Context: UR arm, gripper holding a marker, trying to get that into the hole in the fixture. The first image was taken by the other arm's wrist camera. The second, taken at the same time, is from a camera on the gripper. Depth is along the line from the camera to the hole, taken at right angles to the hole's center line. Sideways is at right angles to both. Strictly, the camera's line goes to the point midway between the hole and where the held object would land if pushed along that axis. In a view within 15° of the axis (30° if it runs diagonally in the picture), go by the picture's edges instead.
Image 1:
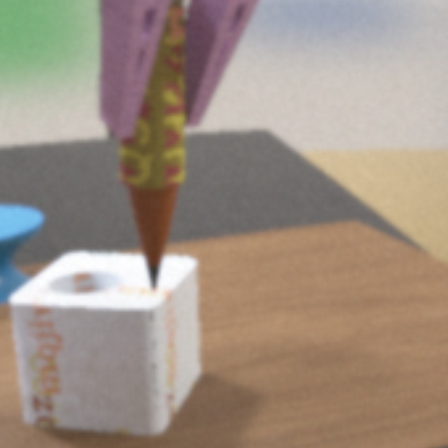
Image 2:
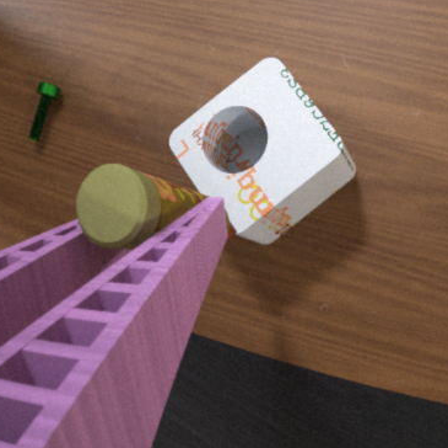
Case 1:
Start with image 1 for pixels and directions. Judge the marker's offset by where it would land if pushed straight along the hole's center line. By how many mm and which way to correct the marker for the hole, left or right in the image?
19.3 mm left

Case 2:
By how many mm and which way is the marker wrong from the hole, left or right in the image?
19.3 mm right

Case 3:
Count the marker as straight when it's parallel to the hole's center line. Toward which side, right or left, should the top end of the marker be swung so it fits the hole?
left

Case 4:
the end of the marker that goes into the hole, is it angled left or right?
left

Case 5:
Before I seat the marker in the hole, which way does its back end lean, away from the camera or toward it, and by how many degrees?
Toward the camera, by 3 degrees.

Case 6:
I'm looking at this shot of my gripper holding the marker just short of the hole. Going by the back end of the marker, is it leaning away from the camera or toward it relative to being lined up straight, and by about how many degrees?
Toward the camera, 3°

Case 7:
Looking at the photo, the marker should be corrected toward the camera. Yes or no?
No
